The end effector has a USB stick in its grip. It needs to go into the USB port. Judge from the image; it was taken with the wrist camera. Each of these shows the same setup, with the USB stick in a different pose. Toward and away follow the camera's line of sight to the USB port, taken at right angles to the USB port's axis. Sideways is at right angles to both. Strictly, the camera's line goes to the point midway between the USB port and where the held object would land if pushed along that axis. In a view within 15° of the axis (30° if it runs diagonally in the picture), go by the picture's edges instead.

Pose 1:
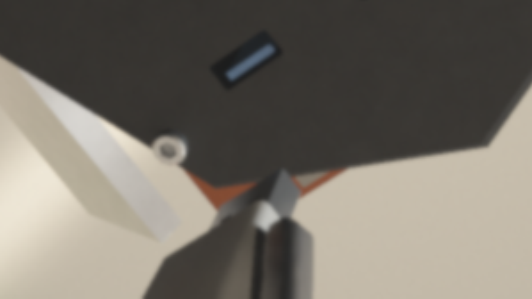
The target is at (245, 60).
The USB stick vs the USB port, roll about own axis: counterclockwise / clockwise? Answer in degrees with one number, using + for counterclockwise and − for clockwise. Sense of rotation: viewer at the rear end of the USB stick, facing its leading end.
0

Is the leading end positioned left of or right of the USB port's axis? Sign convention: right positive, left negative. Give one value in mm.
10.7

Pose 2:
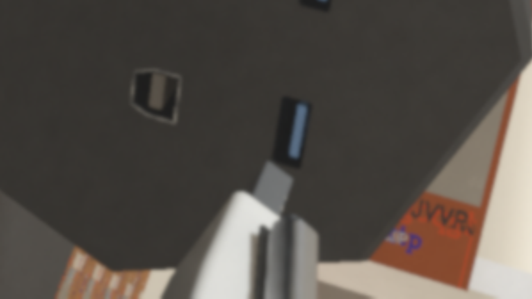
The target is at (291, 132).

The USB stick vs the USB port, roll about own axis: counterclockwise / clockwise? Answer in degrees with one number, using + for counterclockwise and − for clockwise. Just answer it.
-24

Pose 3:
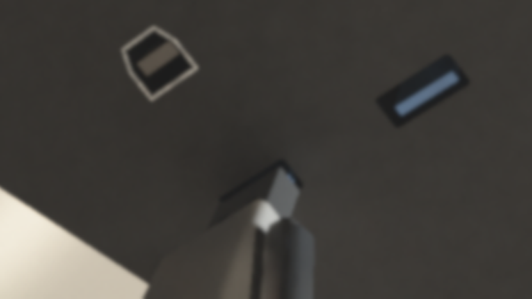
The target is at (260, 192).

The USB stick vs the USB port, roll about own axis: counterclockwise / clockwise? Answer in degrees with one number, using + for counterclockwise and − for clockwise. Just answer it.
0

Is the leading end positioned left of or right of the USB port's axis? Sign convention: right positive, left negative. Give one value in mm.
0.0

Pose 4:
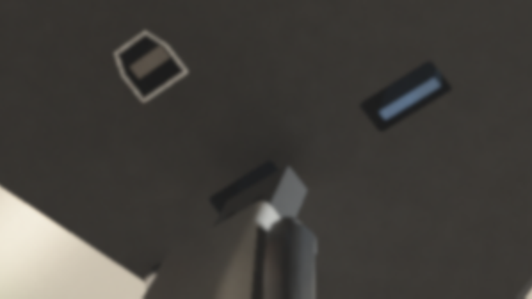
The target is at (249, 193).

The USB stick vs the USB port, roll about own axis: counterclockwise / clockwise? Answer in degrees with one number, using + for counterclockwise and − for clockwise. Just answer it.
0

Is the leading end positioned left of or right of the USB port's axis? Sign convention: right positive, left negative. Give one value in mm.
2.4

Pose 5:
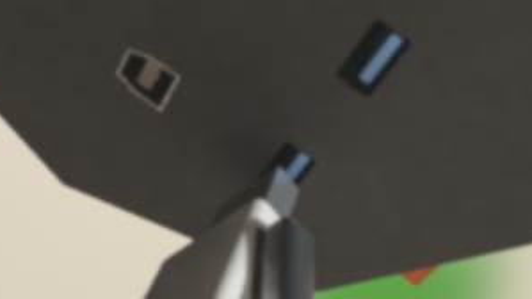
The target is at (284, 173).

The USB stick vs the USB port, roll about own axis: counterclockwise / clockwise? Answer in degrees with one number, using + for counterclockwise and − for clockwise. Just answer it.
-19

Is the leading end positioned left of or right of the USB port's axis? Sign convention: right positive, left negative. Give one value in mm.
-1.7

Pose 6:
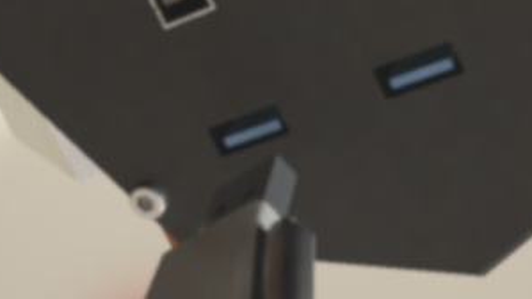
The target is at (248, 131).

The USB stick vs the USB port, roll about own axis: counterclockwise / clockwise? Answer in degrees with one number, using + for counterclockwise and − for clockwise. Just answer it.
12

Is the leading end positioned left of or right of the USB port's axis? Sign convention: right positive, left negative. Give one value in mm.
4.3

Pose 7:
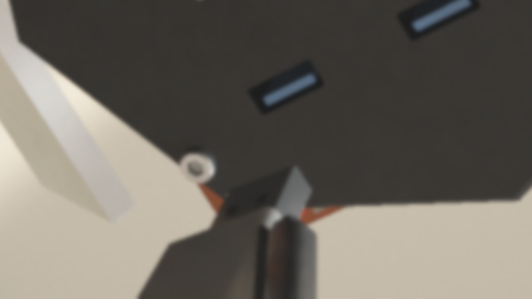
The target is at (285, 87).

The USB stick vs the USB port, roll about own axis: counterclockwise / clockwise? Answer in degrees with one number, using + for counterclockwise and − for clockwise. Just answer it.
0

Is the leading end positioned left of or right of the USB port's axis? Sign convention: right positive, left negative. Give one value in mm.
3.8
